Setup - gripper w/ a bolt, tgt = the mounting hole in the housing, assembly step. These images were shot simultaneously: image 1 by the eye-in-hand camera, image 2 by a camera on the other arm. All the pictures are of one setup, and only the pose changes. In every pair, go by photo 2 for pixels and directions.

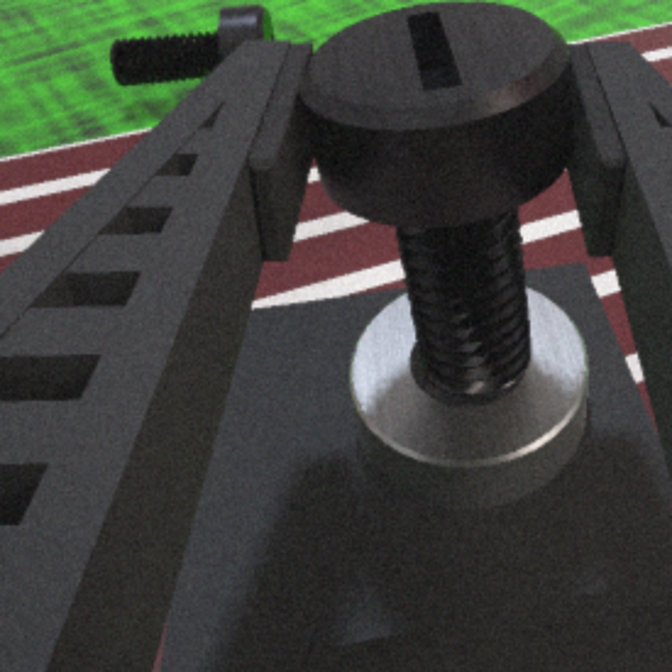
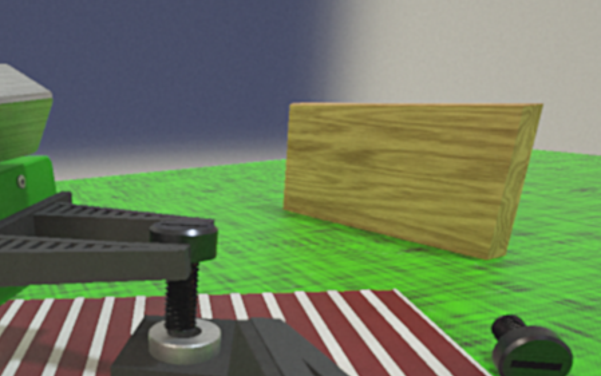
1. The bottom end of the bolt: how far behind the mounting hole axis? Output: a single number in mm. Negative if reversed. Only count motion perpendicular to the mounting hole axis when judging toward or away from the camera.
-0.4
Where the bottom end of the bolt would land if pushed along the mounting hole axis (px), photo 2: [180, 331]
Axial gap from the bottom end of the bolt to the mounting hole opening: 1.5 mm

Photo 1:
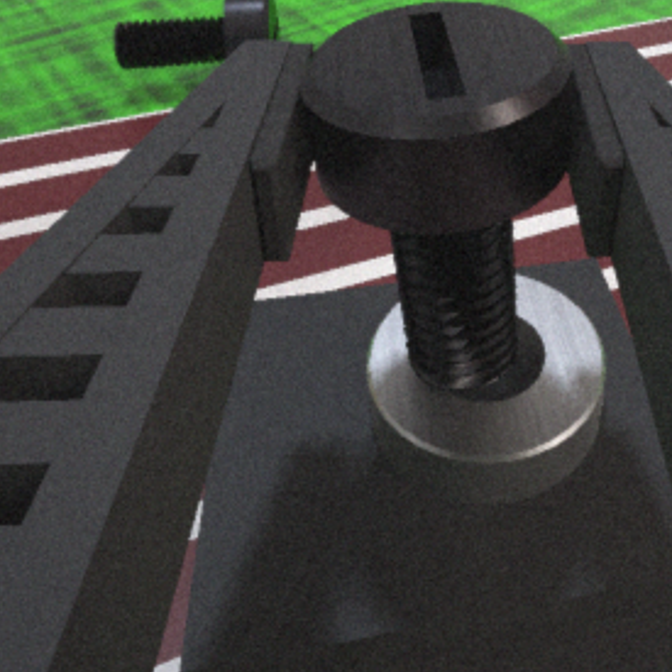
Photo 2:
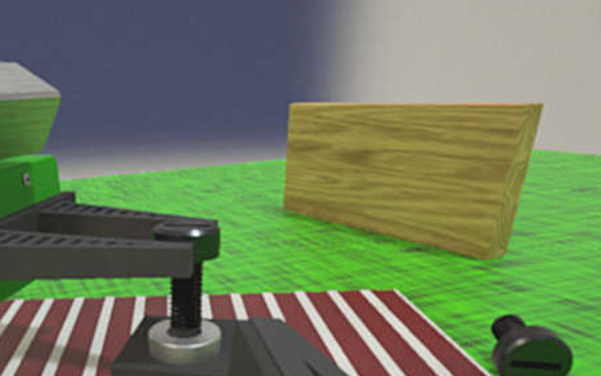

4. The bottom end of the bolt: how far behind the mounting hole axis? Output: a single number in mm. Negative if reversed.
2.4
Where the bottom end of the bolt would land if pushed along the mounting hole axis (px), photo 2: [185, 328]
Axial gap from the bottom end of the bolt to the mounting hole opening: 0.8 mm

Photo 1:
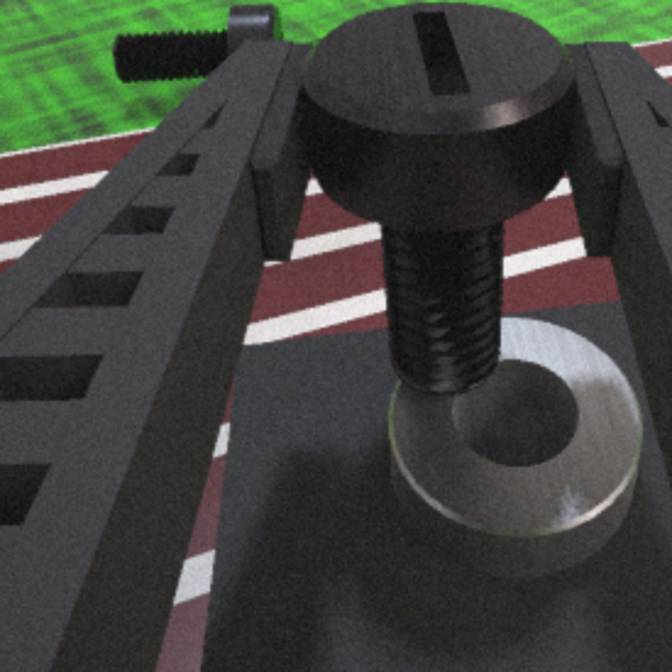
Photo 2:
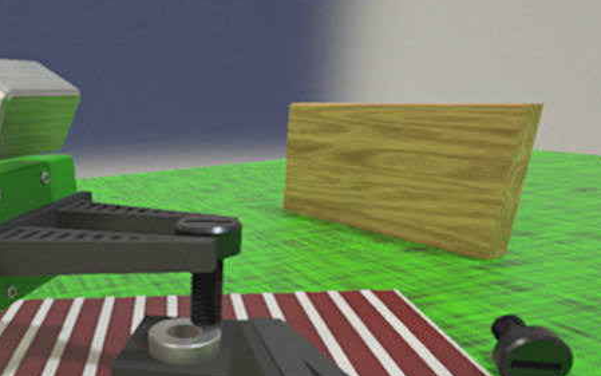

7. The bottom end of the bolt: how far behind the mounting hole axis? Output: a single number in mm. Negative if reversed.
5.0
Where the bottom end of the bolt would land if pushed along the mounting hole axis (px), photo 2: [205, 325]
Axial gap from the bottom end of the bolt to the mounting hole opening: 1.7 mm

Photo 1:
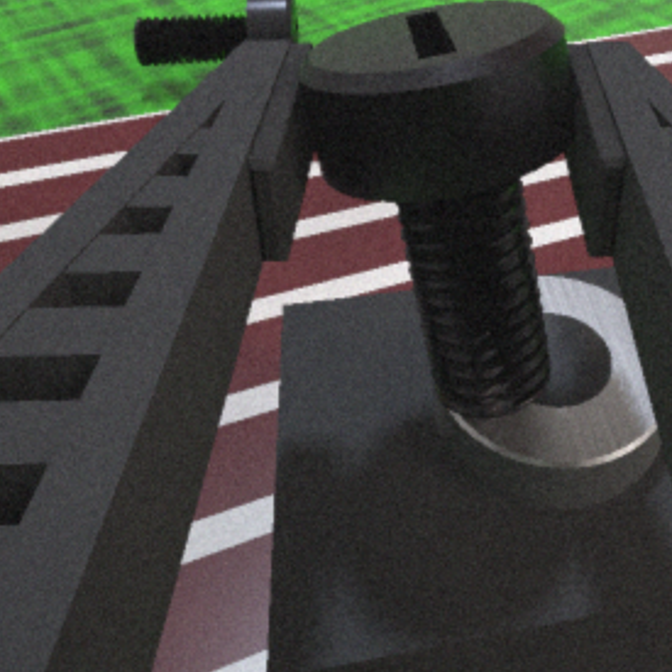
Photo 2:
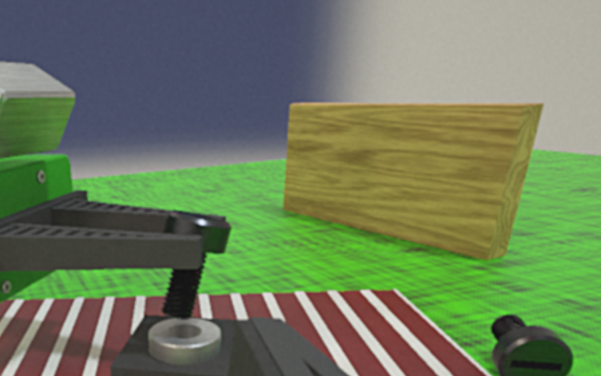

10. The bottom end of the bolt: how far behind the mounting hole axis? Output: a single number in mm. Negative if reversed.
8.1
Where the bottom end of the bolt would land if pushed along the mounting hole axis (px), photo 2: [176, 322]
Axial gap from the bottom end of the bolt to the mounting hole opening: 3.2 mm

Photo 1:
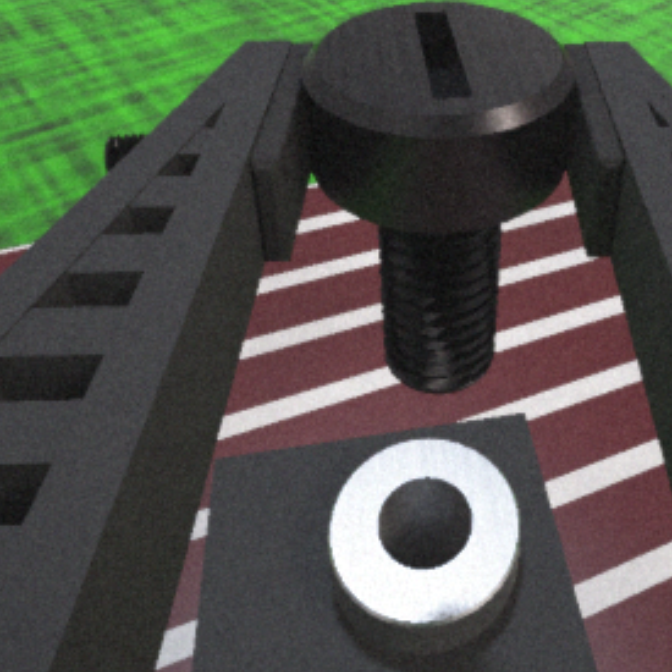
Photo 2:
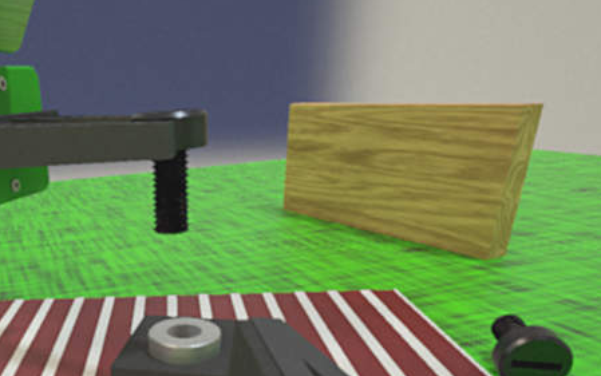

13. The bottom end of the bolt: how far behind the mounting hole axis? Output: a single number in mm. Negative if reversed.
-0.5
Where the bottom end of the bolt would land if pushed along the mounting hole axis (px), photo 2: [173, 331]
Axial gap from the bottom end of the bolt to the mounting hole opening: 36.2 mm
